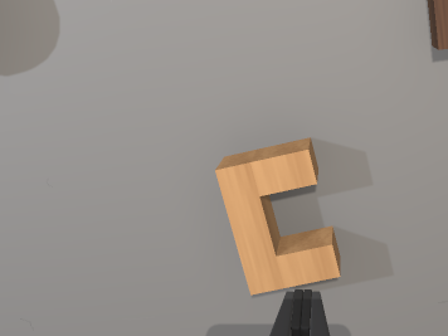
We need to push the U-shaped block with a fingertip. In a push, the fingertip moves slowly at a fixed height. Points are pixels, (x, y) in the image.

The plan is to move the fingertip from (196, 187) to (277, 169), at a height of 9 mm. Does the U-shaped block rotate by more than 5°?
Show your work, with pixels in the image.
In the image, it goes mostly right.
The center of mass is at (274, 216).
The push's line passes above the center of mass.
Pushing right, above the center of mass, turns it clockwise.
Answer: Yes
